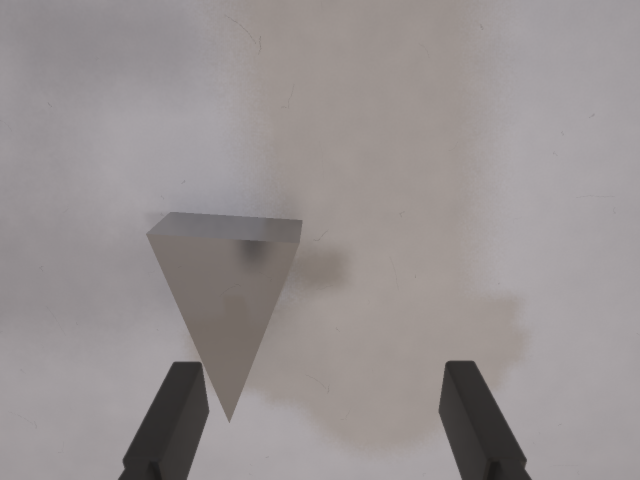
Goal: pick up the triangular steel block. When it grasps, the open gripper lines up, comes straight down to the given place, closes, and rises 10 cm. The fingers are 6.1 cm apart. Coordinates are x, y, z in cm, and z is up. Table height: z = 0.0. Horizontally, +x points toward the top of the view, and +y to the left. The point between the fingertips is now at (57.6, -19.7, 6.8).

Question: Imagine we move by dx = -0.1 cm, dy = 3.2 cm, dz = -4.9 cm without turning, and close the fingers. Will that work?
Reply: Yes

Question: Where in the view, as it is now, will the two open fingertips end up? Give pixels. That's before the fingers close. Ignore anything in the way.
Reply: (158, 292) and (319, 291)

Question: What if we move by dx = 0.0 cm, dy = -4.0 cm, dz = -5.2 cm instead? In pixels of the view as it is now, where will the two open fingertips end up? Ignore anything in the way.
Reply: (348, 287) and (507, 286)

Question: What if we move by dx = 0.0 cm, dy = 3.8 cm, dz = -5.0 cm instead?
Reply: (141, 289) and (302, 289)

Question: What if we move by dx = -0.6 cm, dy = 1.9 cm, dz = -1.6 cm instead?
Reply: (161, 363) and (361, 362)

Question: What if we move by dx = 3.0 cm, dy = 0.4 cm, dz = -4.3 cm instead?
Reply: (218, 221) and (402, 220)

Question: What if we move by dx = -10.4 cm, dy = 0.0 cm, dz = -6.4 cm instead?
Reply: (263, 451) and (381, 451)

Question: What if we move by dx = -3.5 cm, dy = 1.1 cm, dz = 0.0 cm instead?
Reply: (183, 479) and (389, 479)
